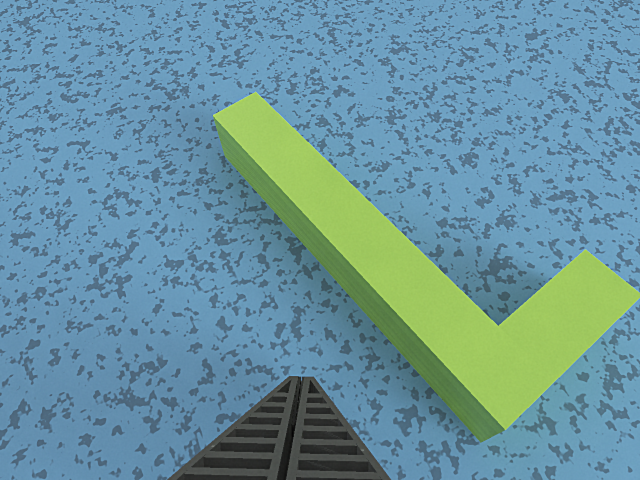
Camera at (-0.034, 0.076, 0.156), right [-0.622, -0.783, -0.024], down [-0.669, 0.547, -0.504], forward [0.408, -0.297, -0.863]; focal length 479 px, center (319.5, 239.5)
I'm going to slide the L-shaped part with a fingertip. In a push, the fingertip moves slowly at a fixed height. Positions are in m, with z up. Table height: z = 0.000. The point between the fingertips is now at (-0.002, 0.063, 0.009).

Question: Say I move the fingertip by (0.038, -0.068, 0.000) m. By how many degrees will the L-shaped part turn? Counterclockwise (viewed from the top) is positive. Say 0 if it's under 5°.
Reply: -24
